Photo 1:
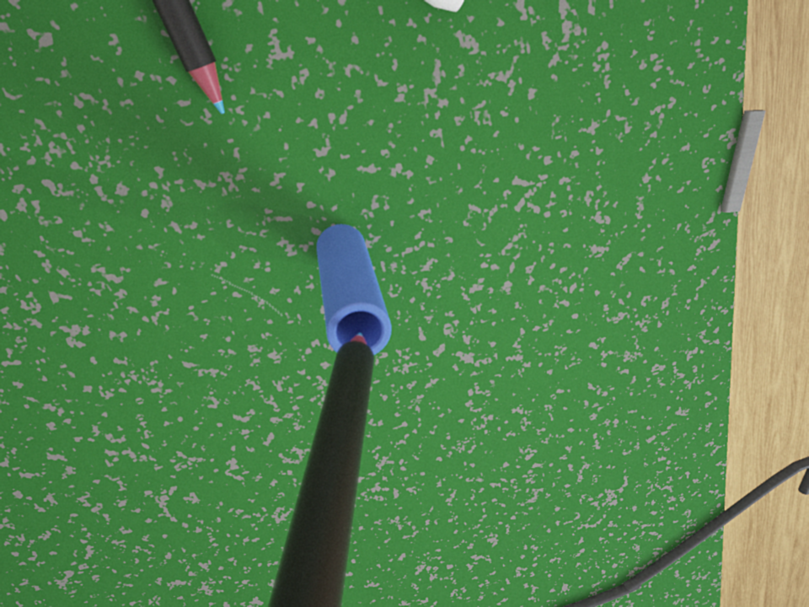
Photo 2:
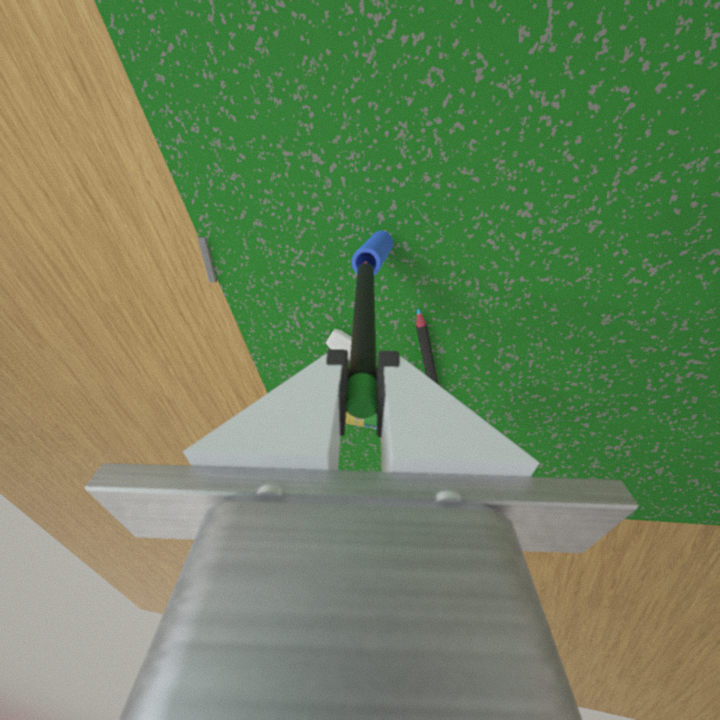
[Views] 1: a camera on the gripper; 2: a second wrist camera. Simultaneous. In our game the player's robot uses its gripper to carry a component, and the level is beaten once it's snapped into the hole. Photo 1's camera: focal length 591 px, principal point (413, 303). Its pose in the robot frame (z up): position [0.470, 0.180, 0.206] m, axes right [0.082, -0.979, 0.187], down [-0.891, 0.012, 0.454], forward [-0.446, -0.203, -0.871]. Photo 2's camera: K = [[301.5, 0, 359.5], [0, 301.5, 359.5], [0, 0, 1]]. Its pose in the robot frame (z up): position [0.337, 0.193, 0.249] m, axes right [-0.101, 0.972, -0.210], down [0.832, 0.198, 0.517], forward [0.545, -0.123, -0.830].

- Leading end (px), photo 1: (360, 334)
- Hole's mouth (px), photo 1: (359, 332)
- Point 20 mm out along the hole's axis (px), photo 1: (368, 372)
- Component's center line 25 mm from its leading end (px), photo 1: (351, 377)
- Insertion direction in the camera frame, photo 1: [-0.19, -0.45, 0.87]
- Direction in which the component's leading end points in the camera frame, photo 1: [0.00, -0.37, 0.93]
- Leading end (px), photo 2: (365, 262)
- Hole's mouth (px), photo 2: (366, 263)
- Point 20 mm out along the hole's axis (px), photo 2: (359, 272)
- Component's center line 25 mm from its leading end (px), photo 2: (365, 278)
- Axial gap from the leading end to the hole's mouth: 0.3 mm
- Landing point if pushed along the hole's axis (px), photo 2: (365, 262)
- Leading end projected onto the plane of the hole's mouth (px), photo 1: (359, 334)

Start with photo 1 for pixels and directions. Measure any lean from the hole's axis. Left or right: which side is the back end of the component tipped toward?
Left

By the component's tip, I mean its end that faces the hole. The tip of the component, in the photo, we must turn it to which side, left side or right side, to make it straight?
left

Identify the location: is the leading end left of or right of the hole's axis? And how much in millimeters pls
0.0 mm

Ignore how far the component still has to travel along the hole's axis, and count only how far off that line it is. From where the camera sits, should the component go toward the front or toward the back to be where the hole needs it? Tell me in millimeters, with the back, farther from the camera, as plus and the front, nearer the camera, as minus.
-0.7 mm

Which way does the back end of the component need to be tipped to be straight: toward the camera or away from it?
The back end needs to be tipped away from the camera.

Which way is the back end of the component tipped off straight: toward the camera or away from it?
The back end is tipped toward the camera.

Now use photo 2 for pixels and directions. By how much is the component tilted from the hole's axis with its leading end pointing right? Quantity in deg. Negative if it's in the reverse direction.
-11

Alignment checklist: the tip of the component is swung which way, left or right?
left
